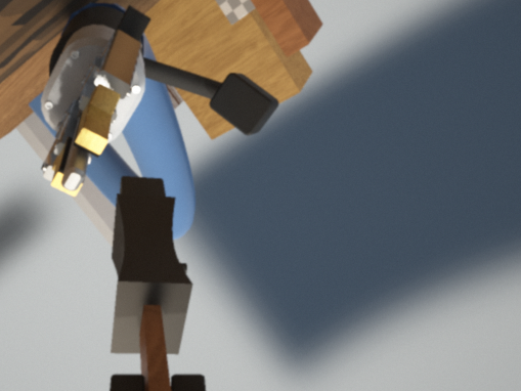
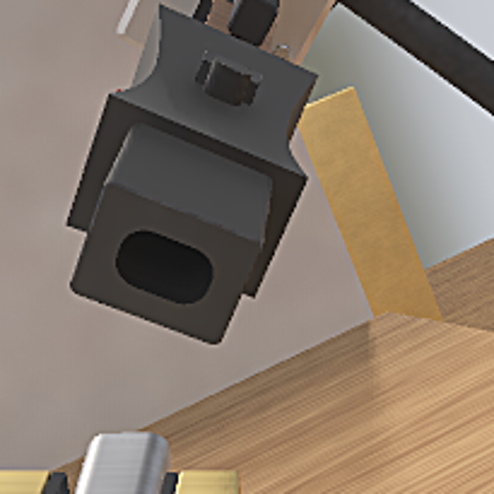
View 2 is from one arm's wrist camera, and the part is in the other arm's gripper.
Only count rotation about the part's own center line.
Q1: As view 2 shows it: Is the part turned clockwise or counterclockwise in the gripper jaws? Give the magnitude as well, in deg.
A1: counterclockwise, 6.4°

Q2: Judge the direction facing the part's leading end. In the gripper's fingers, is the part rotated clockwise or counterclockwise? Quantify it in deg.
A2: counterclockwise, 6.4°

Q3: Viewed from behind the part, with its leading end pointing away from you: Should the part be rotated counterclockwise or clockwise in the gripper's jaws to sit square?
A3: counterclockwise
